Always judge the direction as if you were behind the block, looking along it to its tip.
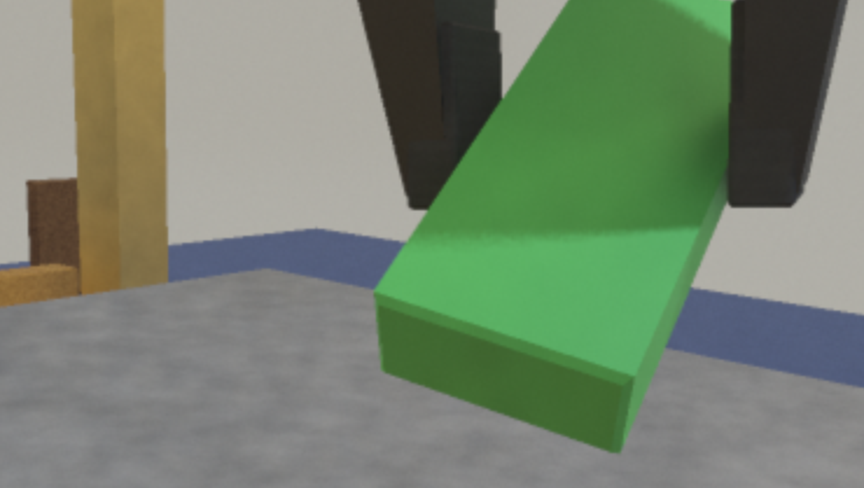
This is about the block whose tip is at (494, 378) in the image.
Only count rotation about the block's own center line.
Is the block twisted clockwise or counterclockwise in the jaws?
Counterclockwise
